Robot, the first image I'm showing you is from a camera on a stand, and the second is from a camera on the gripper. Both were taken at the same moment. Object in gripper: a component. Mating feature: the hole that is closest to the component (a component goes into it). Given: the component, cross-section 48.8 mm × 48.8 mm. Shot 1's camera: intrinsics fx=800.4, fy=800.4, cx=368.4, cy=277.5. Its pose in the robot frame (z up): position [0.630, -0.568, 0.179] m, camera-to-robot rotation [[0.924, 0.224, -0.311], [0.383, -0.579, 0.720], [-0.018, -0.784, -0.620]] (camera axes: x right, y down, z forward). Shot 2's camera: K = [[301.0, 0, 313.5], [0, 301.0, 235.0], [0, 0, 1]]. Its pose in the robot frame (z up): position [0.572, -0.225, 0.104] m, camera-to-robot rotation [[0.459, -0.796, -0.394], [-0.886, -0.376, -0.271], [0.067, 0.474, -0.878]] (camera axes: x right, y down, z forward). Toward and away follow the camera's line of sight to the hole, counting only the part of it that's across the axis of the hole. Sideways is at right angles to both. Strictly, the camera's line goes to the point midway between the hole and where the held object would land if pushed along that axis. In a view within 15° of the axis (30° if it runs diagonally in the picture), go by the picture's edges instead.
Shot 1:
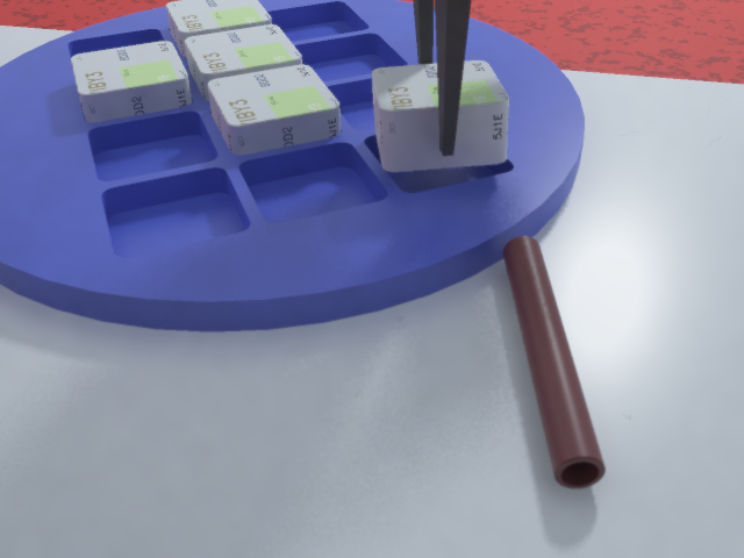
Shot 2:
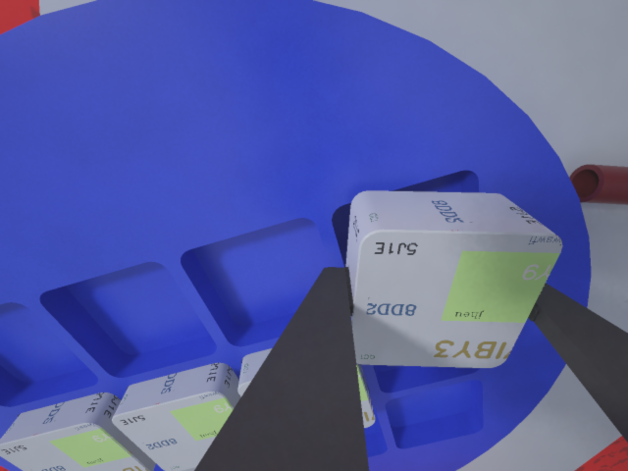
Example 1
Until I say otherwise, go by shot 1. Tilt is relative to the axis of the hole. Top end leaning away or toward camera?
away
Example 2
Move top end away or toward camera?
toward
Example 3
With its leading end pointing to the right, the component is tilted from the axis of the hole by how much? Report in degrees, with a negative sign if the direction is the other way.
3
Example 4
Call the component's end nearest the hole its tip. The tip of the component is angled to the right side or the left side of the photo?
It is angled to the right side.
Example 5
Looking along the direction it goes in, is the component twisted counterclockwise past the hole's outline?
No.
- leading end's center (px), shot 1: [437, 143]
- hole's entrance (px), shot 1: [436, 153]
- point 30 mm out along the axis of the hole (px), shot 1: [439, 85]
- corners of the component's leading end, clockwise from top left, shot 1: [373, 125], [485, 116], [509, 163], [383, 174]
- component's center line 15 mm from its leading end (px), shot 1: [437, 108]
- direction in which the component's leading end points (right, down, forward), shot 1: [0.05, 0.83, 0.55]
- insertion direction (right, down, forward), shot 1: [0.02, 0.78, 0.62]
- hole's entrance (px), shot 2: [411, 250]
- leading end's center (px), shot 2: [417, 257]
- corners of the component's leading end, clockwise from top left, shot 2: [351, 189], [511, 193], [468, 311], [342, 307]
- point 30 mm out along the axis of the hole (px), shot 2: [449, 307]
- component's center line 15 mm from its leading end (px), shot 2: [430, 285]
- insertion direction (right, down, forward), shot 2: [-0.07, -0.47, 0.88]
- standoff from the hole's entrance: 4.8 mm
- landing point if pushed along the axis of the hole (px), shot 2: [412, 250]
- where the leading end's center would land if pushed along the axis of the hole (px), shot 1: [437, 153]
